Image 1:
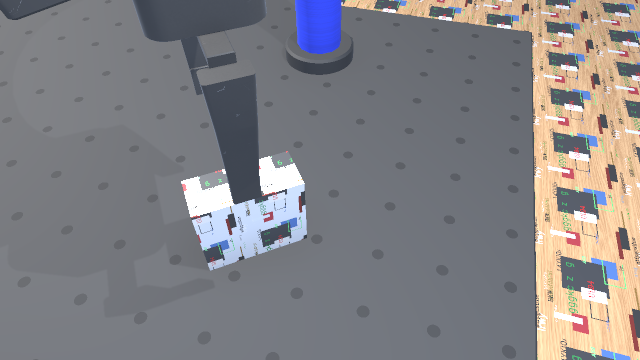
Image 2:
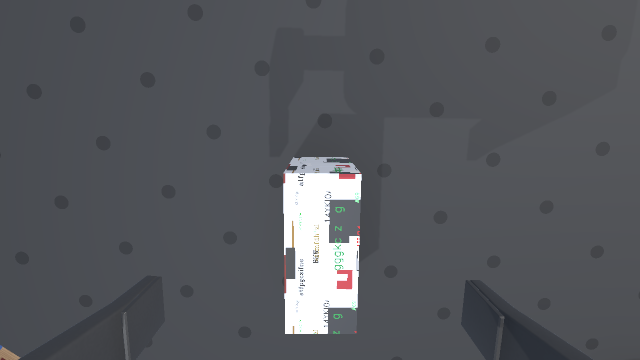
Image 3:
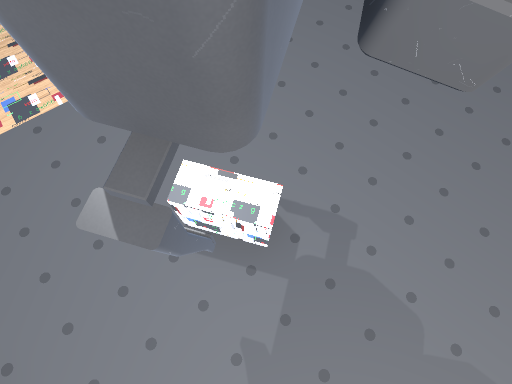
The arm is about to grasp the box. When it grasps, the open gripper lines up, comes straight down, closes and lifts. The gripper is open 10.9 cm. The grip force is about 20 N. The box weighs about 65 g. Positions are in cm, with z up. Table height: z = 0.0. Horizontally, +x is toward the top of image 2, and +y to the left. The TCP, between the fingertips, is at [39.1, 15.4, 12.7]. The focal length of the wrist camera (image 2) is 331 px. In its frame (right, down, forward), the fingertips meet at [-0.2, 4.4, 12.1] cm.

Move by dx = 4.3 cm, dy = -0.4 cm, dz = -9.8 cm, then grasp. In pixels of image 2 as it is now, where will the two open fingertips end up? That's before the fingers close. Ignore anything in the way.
[235, 153] and [407, 156]

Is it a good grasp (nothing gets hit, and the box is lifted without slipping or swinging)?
Yes

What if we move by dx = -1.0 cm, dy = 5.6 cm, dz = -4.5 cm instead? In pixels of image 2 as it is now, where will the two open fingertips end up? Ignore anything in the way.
[93, 269] and [311, 271]

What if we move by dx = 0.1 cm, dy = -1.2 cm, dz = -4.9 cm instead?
[230, 245] and [444, 248]

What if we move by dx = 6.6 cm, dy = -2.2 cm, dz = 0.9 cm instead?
[206, 112] and [565, 119]

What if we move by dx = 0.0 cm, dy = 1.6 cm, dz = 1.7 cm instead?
[86, 329] and [434, 332]
